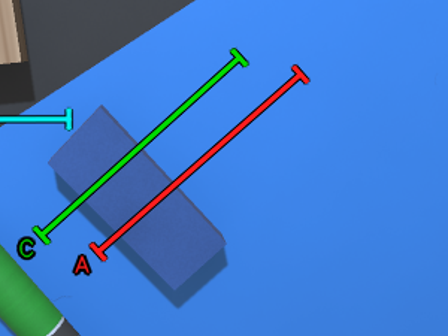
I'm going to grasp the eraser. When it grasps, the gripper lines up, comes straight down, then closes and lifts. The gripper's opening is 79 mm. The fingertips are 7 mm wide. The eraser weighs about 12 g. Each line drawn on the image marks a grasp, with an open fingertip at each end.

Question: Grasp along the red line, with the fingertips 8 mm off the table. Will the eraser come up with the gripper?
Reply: Yes.
